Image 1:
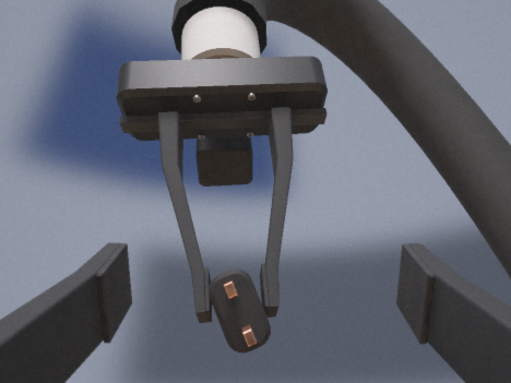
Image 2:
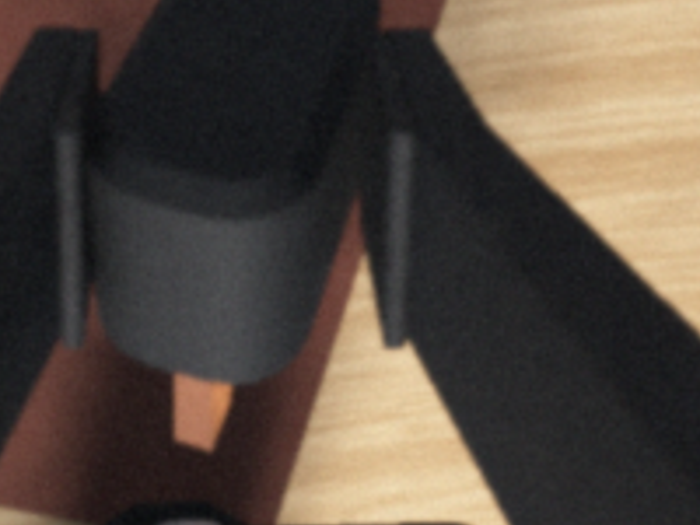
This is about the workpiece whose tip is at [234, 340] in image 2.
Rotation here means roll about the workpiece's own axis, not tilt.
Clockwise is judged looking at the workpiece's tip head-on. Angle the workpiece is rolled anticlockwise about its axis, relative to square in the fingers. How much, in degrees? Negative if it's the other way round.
19
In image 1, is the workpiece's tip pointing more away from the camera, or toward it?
Toward
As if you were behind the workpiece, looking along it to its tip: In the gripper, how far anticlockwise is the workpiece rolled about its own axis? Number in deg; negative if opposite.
-19
